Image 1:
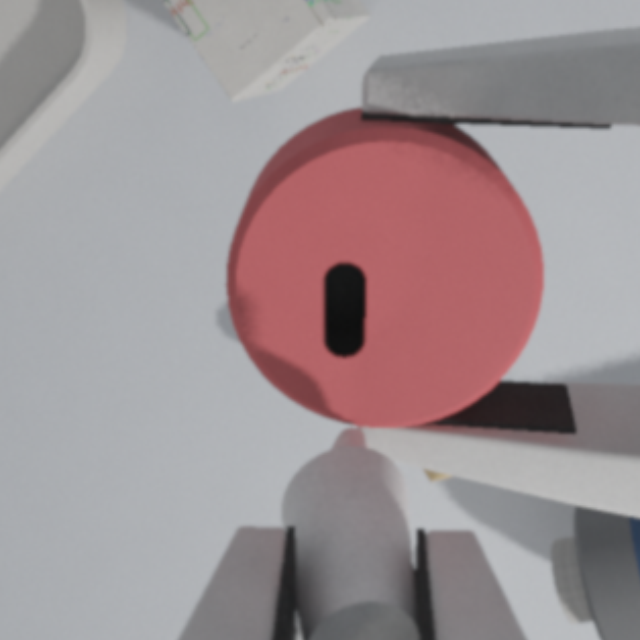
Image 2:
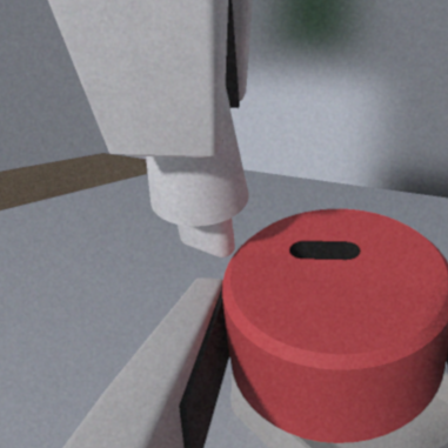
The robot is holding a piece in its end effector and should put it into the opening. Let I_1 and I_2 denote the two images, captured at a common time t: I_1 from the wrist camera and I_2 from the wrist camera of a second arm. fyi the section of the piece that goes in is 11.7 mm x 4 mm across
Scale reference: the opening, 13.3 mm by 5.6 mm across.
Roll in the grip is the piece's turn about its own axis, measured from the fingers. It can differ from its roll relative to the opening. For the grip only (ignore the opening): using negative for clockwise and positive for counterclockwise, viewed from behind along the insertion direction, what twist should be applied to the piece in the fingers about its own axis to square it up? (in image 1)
25.4°
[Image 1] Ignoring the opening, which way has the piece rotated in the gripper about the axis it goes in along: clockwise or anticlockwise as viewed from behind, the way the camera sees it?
clockwise
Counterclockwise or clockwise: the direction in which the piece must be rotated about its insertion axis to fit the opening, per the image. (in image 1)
counterclockwise
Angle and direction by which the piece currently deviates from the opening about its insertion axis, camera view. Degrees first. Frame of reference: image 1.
25.4° clockwise
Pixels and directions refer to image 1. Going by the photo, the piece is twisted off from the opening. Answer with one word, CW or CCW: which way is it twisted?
CW
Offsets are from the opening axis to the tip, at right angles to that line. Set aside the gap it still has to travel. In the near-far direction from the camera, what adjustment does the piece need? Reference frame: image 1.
Move it nearer the camera.
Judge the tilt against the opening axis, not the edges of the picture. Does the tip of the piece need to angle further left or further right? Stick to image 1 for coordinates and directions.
Further right
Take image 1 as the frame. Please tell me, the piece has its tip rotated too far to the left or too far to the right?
Too far to the left.
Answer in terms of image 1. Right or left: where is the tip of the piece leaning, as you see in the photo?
left
